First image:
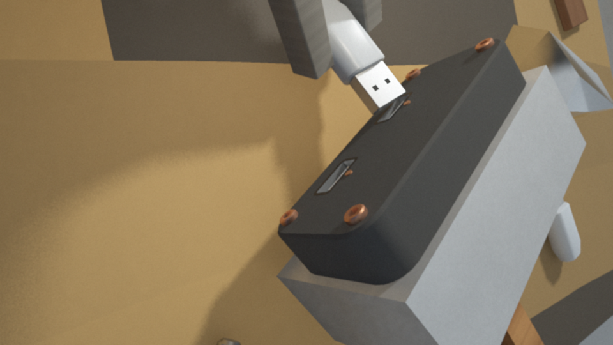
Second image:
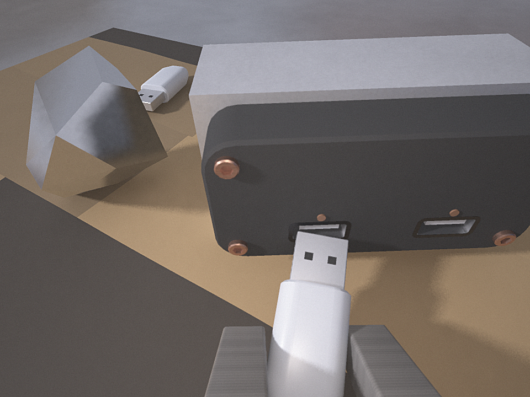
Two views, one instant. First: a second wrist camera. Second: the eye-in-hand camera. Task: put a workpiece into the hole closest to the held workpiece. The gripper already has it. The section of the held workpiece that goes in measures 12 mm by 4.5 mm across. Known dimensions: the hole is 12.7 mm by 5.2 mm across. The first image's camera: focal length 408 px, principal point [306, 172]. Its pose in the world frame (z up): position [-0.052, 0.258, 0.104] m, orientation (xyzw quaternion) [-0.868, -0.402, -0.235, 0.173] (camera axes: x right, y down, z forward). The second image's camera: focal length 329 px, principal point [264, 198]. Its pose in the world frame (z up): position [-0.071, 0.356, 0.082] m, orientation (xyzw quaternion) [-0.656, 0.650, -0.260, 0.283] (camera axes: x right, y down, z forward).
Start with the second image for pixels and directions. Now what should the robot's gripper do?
Swing the workpiece's back end 16° to the right and 15° toward the viewer, pivoting on its leading end. Twist it 3° anticlockwise, as seen from its back end. Then push it straight in.

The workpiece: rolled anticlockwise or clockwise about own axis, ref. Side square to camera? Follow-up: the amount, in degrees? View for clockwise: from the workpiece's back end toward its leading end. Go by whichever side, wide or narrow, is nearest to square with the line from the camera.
Clockwise, 6°
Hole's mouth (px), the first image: [393, 108]
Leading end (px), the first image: [389, 103]
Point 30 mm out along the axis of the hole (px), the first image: [335, 21]
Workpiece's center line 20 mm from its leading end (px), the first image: [349, 50]
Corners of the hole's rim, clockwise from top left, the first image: [397, 98], [410, 93], [389, 118], [376, 122]
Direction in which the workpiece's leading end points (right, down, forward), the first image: [0.58, 0.81, -0.09]
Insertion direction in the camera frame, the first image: [0.59, 0.75, 0.29]
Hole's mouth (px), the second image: [319, 231]
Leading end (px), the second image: [321, 238]
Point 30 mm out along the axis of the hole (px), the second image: [342, 361]
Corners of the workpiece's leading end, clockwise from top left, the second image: [297, 230], [349, 239], [344, 245], [296, 236]
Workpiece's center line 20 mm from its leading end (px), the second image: [310, 325]
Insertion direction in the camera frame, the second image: [-0.02, -0.70, 0.71]
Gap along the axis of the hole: 0.0020 m
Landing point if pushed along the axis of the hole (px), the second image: [320, 231]
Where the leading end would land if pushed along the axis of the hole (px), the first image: [393, 108]
